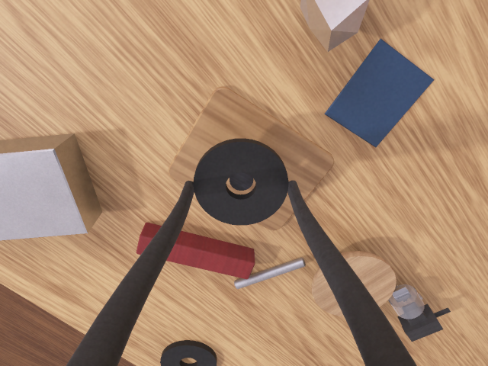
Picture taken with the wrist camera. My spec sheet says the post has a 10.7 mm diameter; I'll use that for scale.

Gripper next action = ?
It's lined up and straight, so guide it straight on.

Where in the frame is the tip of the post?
[241, 180]

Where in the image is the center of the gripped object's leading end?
[240, 181]

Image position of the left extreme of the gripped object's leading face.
[194, 181]

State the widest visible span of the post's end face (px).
24 px

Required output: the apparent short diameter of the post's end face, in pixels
21 px

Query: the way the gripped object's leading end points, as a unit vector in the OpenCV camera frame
[-0.01, -0.47, 0.88]

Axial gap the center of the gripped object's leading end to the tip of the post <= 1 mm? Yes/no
yes

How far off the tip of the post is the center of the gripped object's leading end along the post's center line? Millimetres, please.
0.7 mm

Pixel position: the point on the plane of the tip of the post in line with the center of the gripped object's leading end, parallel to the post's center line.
[240, 181]
